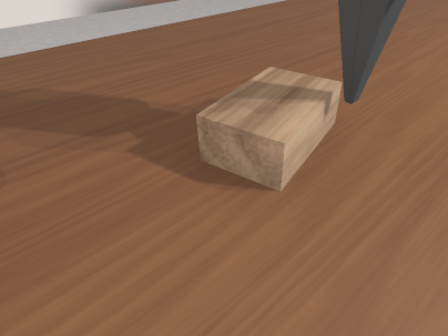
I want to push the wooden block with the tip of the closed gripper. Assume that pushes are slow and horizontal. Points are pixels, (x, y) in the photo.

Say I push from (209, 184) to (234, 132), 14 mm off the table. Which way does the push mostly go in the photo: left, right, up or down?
up

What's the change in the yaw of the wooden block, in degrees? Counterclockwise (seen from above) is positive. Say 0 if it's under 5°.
-18
